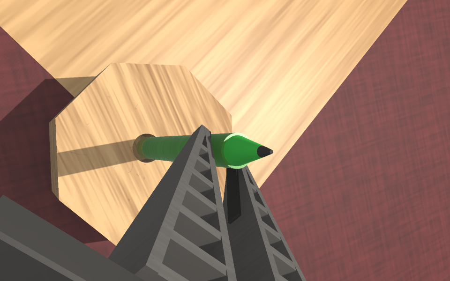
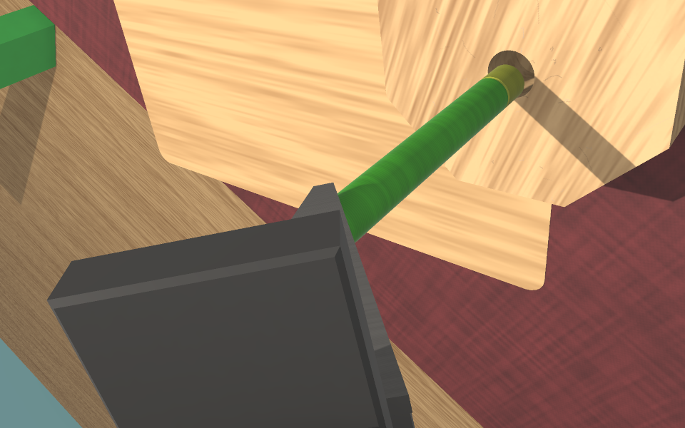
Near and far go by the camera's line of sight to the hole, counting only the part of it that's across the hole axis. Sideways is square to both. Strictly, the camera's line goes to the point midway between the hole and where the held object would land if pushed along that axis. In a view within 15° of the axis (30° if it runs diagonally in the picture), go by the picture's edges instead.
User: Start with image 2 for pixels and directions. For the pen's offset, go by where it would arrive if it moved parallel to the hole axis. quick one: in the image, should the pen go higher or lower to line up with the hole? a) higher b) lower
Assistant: a

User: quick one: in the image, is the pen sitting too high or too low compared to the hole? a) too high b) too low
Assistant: b
